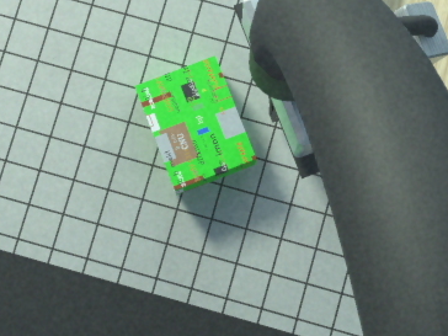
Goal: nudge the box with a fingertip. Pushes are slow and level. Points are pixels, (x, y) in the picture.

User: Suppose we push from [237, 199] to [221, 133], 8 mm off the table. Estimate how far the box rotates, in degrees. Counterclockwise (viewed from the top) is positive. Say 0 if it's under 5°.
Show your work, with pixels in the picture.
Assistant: In the picture, it goes mostly up.
The center of mass is at [195, 125].
The push's line passes right of the center of mass.
Pushing up, right of the center of mass, turns it counterclockwise.
Answer: 16
